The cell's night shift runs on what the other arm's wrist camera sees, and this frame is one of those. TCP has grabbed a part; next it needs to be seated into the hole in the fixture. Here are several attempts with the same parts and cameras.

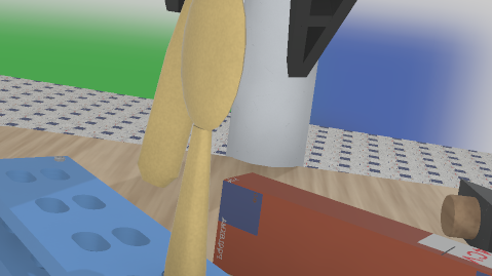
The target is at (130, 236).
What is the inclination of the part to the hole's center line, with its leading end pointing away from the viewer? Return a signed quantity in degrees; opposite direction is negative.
0
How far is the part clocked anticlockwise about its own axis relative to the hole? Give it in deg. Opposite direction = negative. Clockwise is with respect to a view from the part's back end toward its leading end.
+25
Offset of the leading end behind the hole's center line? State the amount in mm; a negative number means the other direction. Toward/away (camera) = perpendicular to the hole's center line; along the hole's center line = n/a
-4.3
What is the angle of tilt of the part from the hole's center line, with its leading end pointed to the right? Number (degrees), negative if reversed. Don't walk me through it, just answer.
-8
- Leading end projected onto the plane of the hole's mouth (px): (147, 243)
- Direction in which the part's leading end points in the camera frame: [-0.26, 0.96, 0.12]
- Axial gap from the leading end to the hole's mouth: 19.0 mm

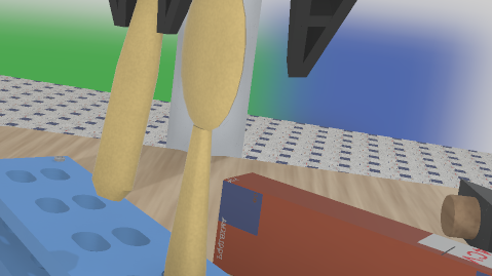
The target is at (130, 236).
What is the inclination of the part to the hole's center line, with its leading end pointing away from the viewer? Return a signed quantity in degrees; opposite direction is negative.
-6
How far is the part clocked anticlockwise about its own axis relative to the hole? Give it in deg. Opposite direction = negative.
+24
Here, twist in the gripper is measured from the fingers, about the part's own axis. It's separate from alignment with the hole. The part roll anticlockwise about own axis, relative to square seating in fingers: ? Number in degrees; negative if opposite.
-7
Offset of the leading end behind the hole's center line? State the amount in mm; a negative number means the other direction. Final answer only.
-2.1
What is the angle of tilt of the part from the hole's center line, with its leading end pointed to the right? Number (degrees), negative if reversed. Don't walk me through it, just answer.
-6
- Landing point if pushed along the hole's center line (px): (105, 237)
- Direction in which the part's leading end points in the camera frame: [-0.22, 0.98, 0.02]
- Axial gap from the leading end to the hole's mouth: 12.4 mm

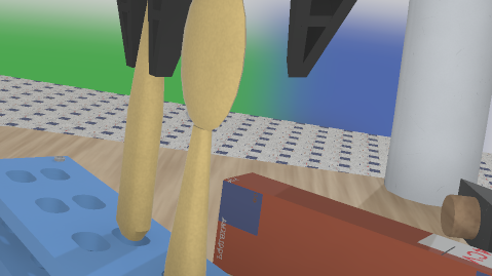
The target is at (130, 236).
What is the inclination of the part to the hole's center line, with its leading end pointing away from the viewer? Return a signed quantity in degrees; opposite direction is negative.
0
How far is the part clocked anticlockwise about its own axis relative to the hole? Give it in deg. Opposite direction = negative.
0
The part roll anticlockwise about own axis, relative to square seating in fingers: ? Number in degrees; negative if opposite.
0
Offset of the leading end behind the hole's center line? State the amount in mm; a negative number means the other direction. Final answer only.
+0.2
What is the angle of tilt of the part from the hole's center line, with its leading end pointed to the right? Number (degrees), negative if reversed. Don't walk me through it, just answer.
0
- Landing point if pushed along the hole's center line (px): (131, 236)
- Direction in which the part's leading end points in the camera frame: [-0.12, 0.98, 0.14]
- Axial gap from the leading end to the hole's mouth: 0.1 mm

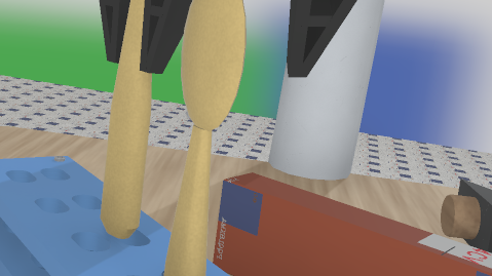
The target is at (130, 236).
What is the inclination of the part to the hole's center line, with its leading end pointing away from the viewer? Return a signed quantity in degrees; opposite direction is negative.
0
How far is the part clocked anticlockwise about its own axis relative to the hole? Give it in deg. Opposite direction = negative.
+15
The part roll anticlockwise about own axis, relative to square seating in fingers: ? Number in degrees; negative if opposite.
0
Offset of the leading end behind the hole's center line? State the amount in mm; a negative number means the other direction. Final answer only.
-1.7
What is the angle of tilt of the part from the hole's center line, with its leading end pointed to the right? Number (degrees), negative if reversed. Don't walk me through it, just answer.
0
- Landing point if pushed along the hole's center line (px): (117, 237)
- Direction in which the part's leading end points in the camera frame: [-0.12, 0.98, 0.14]
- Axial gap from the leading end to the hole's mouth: 1.1 mm

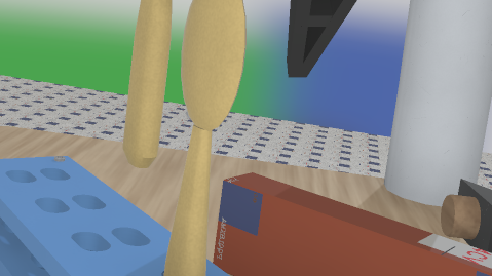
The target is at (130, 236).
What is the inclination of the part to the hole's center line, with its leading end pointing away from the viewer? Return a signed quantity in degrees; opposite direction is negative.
0
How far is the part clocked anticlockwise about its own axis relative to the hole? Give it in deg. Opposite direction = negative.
0
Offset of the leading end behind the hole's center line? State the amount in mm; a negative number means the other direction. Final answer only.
0.0
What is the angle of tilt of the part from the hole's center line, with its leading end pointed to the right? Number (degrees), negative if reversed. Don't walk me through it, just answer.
0
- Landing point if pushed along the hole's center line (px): (130, 236)
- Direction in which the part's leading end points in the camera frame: [-0.12, 0.98, 0.14]
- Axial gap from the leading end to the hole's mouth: 22.7 mm

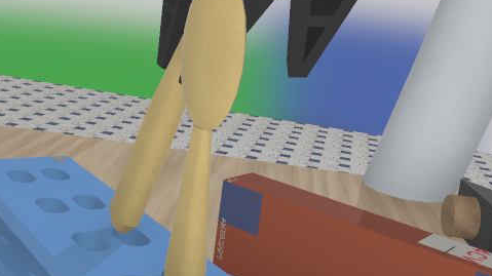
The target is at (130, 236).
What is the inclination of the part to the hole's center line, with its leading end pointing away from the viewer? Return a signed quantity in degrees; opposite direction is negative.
+5
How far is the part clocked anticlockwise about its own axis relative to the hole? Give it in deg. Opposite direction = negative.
-6
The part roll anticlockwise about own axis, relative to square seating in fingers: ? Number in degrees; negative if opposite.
-6
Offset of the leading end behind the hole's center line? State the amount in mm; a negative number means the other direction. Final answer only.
+4.9
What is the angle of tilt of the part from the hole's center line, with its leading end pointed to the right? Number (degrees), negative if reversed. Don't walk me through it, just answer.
-14
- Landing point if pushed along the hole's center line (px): (119, 229)
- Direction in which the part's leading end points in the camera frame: [-0.37, 0.91, 0.19]
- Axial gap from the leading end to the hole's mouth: 1.1 mm
